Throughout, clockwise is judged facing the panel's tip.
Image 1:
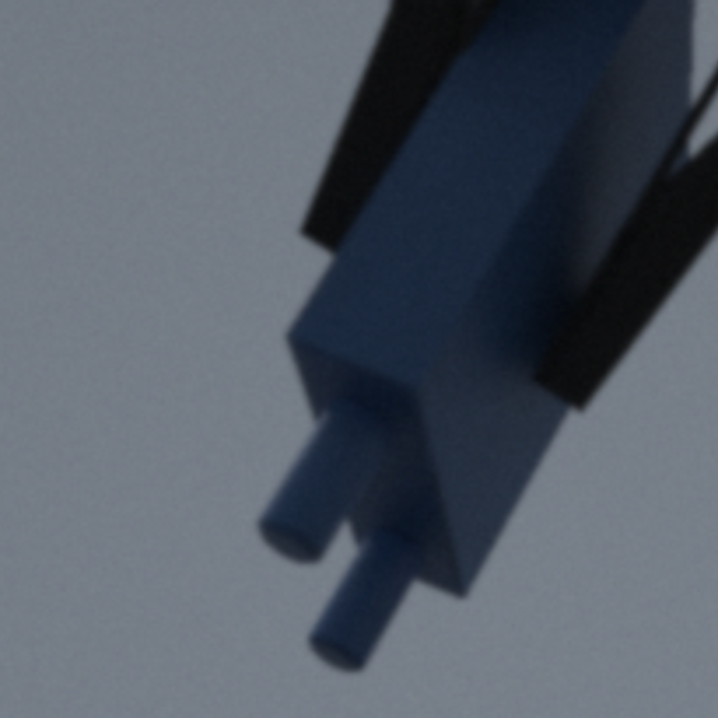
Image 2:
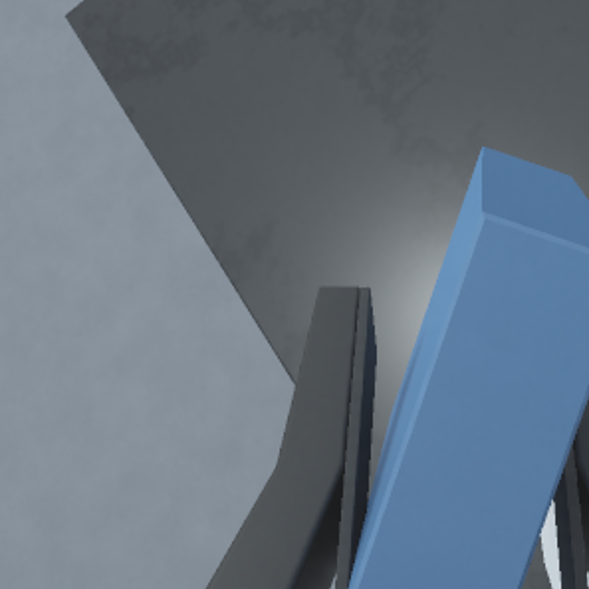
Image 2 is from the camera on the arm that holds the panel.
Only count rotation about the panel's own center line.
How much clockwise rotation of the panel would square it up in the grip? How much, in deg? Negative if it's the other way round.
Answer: 19
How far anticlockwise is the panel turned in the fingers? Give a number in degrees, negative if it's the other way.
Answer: 19
